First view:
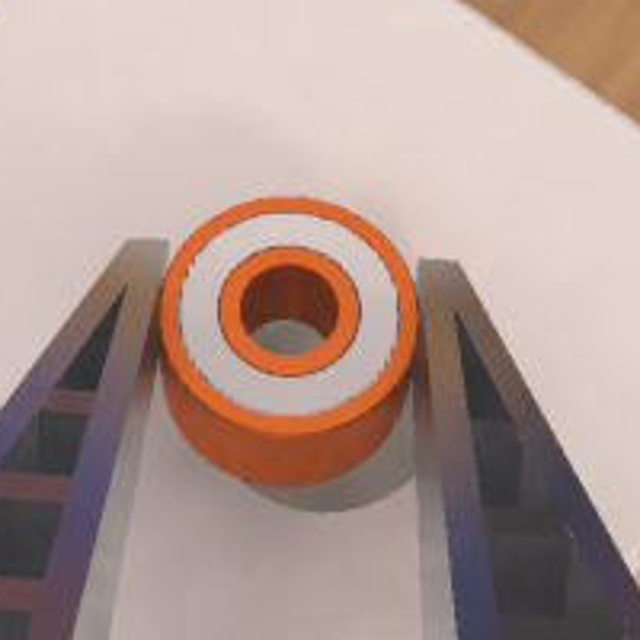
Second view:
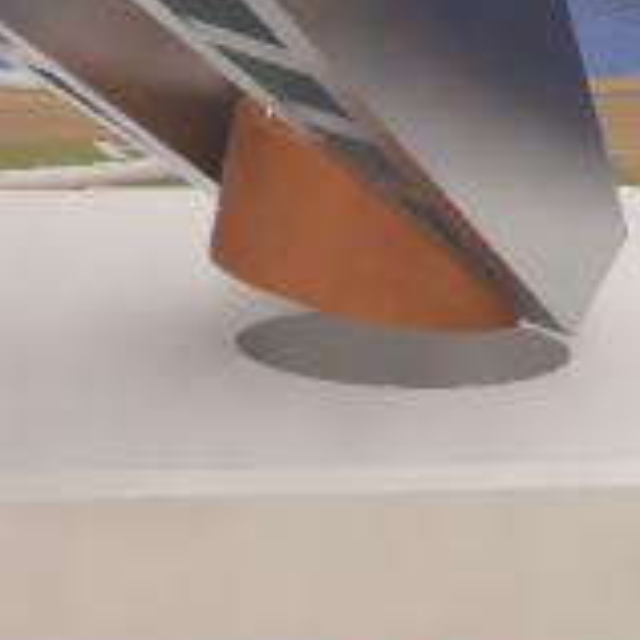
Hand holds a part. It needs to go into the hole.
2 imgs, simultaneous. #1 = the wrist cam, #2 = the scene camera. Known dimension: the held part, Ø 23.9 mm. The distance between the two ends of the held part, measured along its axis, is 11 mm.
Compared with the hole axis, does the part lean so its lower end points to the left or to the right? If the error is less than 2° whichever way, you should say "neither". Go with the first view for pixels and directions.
Left
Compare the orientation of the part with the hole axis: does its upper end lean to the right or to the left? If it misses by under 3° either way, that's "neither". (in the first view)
Right
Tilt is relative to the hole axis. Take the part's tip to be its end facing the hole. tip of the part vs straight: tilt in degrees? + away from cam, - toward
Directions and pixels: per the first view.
-2°
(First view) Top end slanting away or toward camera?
away
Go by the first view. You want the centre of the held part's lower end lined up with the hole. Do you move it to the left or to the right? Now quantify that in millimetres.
Right, 3 mm
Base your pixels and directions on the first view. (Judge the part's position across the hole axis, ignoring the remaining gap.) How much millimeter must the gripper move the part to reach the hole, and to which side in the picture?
3 mm to the right
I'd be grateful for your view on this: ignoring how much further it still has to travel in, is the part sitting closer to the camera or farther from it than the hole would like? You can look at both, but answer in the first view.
farther
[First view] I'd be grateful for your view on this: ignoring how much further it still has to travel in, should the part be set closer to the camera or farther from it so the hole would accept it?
closer
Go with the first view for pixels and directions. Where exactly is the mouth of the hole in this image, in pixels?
(327, 383)
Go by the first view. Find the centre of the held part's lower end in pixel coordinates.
(285, 363)
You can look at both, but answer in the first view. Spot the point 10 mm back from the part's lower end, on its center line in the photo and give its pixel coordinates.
(289, 314)
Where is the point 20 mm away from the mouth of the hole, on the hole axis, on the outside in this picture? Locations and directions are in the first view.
(305, 298)
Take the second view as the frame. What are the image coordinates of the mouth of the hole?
(402, 346)
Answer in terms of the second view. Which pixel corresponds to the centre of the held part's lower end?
(367, 280)
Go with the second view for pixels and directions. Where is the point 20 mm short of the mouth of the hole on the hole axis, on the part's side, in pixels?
(418, 67)
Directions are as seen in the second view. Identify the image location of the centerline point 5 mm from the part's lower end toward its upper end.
(381, 214)
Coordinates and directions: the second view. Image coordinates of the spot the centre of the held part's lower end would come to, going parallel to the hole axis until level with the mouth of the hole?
(364, 337)
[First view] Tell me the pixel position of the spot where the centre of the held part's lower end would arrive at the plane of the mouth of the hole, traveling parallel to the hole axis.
(290, 380)
